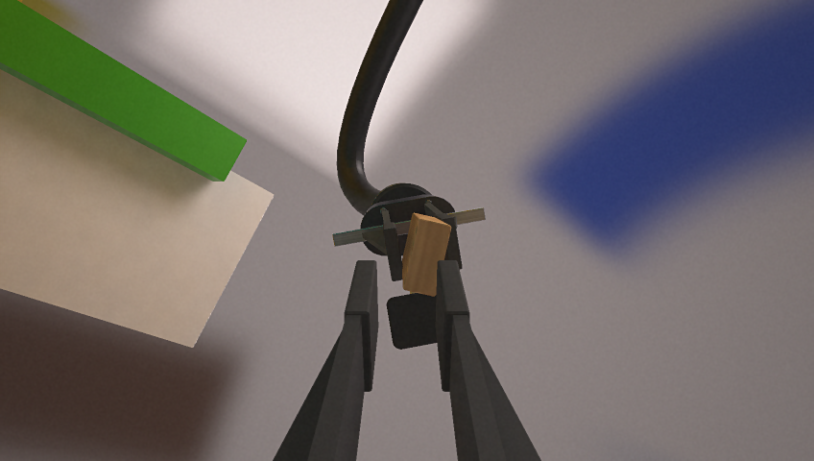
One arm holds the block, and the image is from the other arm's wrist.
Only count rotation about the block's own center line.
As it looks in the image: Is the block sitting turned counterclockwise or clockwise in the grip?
Clockwise
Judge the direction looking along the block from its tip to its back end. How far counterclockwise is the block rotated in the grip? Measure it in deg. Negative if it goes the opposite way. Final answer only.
-22
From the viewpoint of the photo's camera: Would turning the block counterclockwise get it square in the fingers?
Yes
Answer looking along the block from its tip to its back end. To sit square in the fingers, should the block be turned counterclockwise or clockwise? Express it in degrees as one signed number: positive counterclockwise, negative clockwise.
22
